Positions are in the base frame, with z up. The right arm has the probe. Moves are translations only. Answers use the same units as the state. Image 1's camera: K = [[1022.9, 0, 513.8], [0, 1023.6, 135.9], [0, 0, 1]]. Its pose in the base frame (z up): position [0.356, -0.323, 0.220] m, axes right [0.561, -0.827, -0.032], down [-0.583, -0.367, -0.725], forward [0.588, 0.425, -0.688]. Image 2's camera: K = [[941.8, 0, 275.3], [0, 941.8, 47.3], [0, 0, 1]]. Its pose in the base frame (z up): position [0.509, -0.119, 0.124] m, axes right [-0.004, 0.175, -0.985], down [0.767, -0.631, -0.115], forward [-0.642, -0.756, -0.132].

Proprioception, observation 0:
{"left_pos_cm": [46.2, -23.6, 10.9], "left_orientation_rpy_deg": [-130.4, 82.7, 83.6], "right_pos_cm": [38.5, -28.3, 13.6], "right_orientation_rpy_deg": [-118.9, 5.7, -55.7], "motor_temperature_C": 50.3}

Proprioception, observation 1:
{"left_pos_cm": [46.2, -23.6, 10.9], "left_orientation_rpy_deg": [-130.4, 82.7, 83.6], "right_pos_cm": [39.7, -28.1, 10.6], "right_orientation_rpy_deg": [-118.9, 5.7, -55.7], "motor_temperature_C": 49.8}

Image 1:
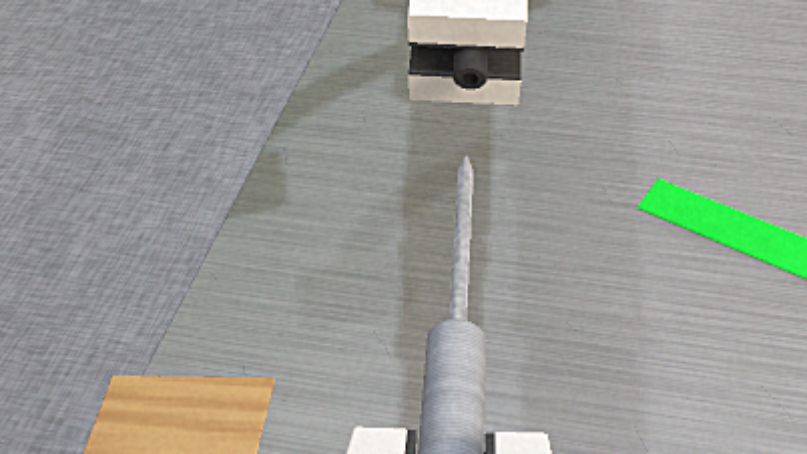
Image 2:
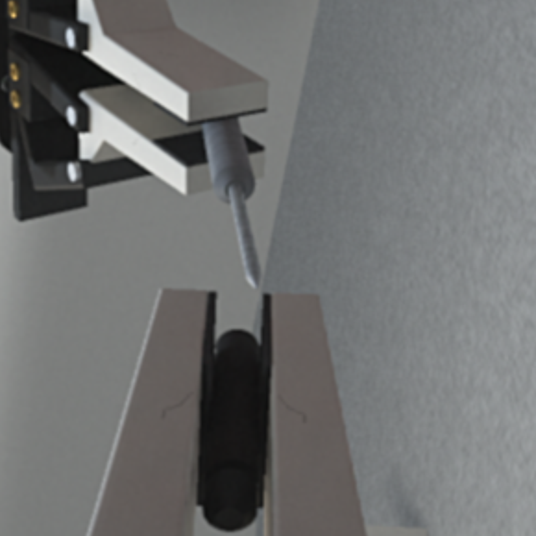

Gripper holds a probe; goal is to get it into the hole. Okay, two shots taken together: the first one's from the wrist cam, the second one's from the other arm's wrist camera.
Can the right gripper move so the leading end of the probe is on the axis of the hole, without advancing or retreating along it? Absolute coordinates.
[39.7, -28.1, 10.8]
